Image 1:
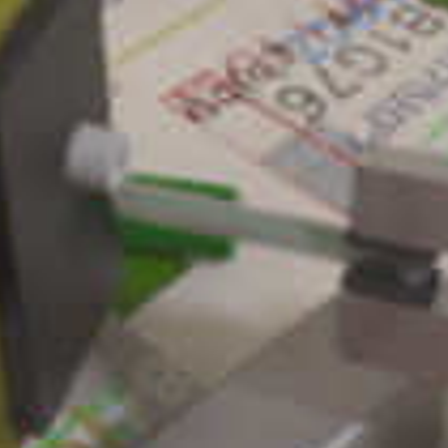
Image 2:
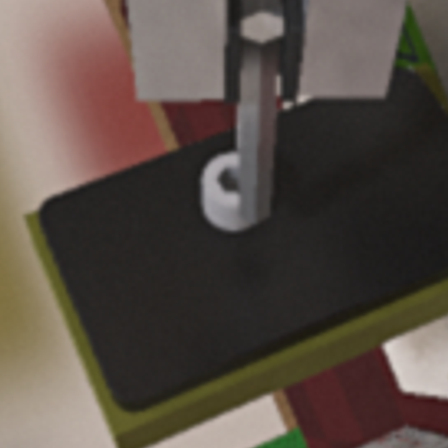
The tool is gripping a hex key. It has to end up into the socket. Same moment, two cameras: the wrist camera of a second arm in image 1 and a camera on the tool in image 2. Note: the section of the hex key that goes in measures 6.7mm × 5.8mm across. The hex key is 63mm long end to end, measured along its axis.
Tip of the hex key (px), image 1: [117, 195]
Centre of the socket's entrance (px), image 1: [120, 163]
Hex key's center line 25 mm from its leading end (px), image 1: [237, 221]
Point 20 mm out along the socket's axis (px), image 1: [214, 182]
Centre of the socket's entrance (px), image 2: [234, 179]
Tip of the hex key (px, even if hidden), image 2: [253, 209]
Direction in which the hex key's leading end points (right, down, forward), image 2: [0.04, 0.51, 0.86]
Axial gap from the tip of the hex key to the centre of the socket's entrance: 3 mm
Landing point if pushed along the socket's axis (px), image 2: [253, 217]
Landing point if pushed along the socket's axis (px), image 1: [103, 192]
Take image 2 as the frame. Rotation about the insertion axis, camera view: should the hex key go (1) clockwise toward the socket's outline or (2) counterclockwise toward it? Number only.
2
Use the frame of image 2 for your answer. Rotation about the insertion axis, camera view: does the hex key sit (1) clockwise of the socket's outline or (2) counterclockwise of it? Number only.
1
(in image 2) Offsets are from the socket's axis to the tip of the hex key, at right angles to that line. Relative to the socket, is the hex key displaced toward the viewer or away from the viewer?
Toward the viewer
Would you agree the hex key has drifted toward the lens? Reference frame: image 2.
Yes
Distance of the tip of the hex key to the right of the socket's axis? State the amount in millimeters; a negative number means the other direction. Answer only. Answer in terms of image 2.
4
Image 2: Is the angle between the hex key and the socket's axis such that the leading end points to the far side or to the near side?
Far side
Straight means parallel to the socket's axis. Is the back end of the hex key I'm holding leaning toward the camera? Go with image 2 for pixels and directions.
Yes.
